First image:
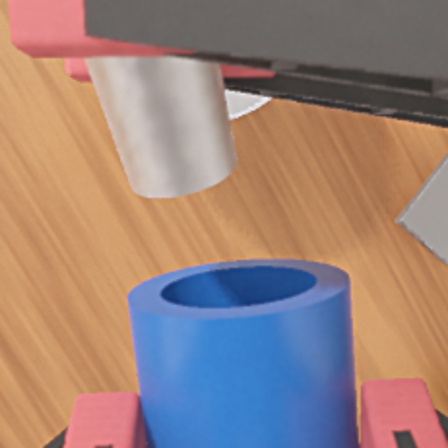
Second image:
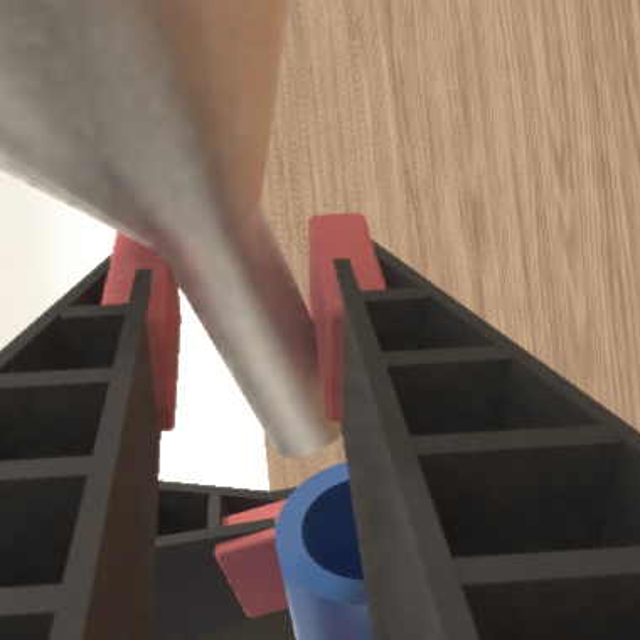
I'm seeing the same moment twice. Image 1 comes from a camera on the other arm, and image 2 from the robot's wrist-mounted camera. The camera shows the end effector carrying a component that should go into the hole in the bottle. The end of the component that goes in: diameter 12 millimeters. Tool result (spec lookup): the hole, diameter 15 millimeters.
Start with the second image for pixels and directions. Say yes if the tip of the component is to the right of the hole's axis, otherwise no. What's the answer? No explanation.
no
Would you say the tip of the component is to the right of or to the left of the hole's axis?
left
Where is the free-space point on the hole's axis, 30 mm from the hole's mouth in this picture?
(331, 302)
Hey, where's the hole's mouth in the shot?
(366, 524)
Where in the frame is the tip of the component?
(312, 428)
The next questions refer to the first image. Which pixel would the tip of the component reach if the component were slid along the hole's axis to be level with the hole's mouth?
(197, 301)
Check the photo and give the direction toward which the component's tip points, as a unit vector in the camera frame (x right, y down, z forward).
[0.21, 0.81, 0.55]
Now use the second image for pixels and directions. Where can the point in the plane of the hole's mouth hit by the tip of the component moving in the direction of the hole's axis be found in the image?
(326, 506)
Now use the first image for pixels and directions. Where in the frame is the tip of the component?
(184, 172)
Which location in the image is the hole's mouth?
(238, 285)
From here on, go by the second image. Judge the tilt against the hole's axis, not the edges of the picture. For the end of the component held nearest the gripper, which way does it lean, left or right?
left
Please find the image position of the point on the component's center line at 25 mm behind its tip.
(215, 238)
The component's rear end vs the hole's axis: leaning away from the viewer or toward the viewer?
away
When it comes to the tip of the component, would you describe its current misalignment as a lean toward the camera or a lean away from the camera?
Toward
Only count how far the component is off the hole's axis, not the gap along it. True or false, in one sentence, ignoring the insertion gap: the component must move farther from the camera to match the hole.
False, it must not move farther from the camera.
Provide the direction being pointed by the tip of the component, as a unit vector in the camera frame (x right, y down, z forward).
[0.42, 0.87, 0.25]
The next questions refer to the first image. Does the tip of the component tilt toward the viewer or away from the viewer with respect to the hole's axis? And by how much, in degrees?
15° away
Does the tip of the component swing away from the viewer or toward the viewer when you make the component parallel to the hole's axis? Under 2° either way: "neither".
toward
